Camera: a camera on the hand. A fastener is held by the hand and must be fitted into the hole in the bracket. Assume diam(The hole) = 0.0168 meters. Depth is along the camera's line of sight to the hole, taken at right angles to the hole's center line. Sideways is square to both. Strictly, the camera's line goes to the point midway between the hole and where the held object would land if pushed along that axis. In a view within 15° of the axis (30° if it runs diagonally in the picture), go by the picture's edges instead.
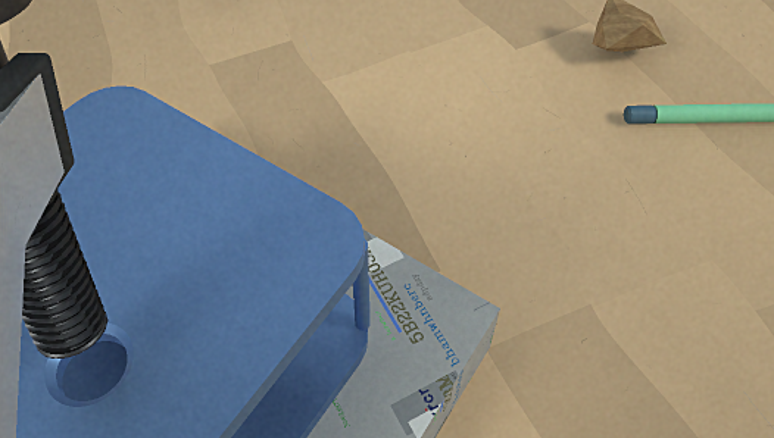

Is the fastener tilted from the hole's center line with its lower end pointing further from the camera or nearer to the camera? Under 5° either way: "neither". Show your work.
Lower end at (72, 331)
20 mm back along its center line: (44, 266)
If it were straight, that would be at (39, 286)
The difference has a component of 16.8 px further from the camera
At about 3.82 px/mm, that's 16.8 / 3.82 = 4.4 mm
Its tail end leans asin(4.4 / 20) = 13° that way, so its lower end points nearer to the camera
So: Nearer
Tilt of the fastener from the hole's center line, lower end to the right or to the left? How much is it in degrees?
9° left
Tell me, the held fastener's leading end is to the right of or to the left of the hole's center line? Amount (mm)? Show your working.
Lower end at (72, 331), hole at (89, 362)
Gap along the axis ≈ 15.4 mm
Pushed straight in, it lands at (94, 360)
Its miss has a component of 4.9 px to the right
Scale that way ≈ 4.69 px/mm
Offset = 4.9 / 4.69 = 1.0 mm
So: 1.0 mm right
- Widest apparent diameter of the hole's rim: 79 px
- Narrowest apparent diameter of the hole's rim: 60 px
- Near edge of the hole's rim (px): (107, 387)
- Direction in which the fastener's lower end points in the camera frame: [0.08, 0.84, 0.53]
